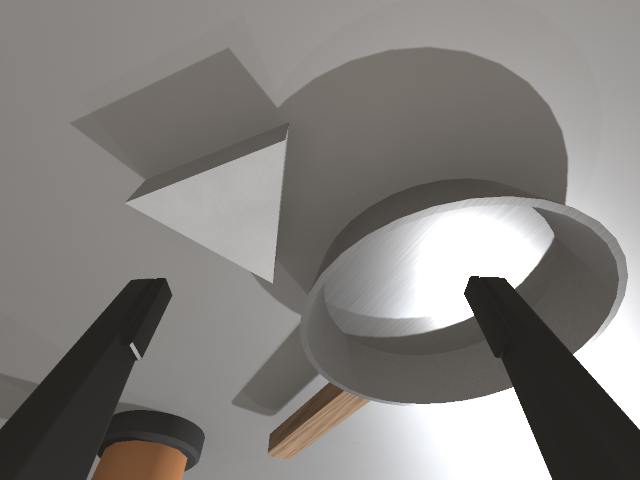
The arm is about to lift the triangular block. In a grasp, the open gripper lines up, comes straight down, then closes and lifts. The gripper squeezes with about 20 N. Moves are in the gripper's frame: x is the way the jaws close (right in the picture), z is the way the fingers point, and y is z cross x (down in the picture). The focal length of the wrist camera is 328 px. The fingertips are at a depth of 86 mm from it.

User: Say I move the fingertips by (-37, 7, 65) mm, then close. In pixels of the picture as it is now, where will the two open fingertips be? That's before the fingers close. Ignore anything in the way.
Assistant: (142, 191) and (323, 190)

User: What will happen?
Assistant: A finger hits the triangular block on the way in.
